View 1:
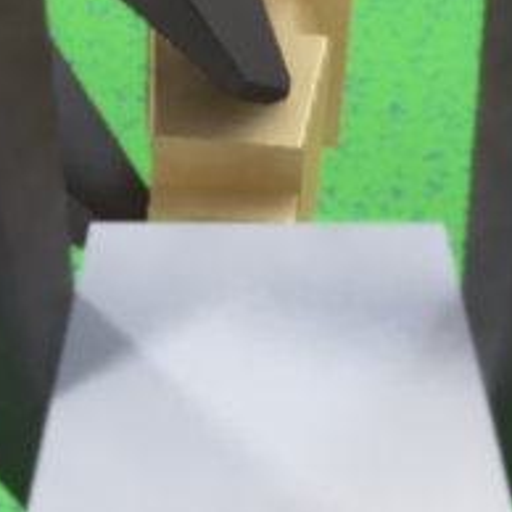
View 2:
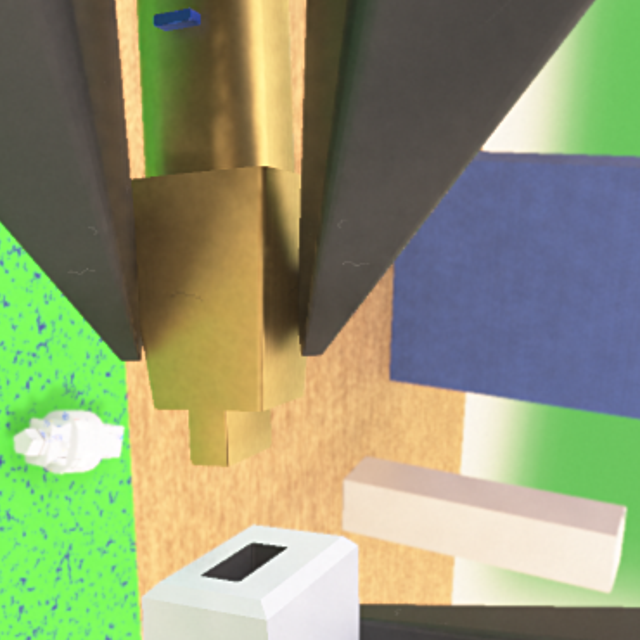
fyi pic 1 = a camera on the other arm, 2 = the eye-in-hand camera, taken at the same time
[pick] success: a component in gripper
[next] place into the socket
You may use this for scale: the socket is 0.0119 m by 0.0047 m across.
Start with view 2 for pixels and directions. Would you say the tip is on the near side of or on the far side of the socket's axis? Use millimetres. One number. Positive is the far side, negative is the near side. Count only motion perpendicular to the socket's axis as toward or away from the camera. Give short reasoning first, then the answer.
View 2: tip at (233, 455), socket at (245, 561)
View 1: tip at (220, 242), socket at (249, 317)
Let g be the gap along the axis, d the offset away from view 2's camera, and s the offset to the right in view 2
s ≈ -1.0 mm
In view 2 it looks 10.6 mm out along the axis: 0.94 g + 0.33 d = 10.6
In view 1 it looks -2.3 mm across the axis (right is positive): 0.89 d + 0.46 s = -2.3
Solving: g = 12.0 mm, d = -2.1 mm
=> -2.1

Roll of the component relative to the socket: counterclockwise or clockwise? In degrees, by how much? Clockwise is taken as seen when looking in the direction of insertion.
counterclockwise, 4°

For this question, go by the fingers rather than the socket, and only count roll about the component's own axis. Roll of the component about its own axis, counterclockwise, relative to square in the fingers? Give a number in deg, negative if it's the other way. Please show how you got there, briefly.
Across its tip, its midline runs from (215, 455) to (250, 456)
Square in the fingers, that would run from (213, 456) to (252, 455)
So it's rolled about 25° clockwise
=> -25

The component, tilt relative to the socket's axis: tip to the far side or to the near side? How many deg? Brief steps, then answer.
If it were straight, the component would be seen about 77° from end-on
It's seen about 80° from end-on
Its back end leans 80 - 77 = 3° to the far side, so its tip points to the near side
=> near side, 3°

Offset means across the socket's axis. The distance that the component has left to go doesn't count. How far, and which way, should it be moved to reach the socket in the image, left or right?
1.0 mm right

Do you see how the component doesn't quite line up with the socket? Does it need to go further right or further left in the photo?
It needs to go further right.
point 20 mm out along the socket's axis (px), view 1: (251, 200)
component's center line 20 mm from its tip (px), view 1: (233, 149)
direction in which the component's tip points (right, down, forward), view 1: [-0.01, 0.60, -0.80]
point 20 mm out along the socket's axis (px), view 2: (239, 375)
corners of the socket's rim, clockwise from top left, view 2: (198, 576), (251, 542), (289, 547), (239, 582)
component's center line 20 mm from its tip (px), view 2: (224, 260)
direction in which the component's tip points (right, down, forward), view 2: [0.04, 1.00, 0.08]
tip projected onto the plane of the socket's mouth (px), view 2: (236, 568)
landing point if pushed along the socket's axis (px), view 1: (217, 315)

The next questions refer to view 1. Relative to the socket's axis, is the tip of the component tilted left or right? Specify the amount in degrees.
left, 2°

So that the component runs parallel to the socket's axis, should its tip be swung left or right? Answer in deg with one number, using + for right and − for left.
+2
